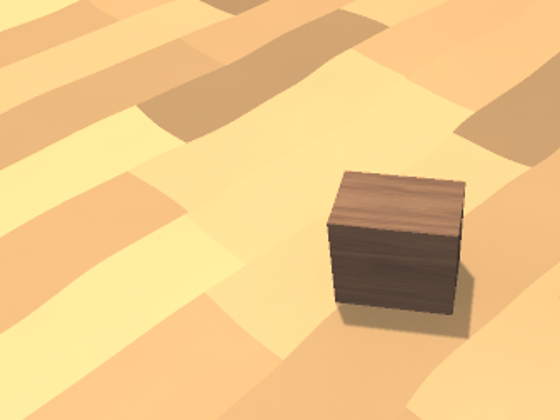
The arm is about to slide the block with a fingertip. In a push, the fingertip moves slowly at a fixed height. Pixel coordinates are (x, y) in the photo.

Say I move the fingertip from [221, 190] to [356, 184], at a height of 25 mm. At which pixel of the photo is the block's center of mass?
[399, 243]

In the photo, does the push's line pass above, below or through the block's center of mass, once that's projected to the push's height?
Above it

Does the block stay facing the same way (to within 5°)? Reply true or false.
false
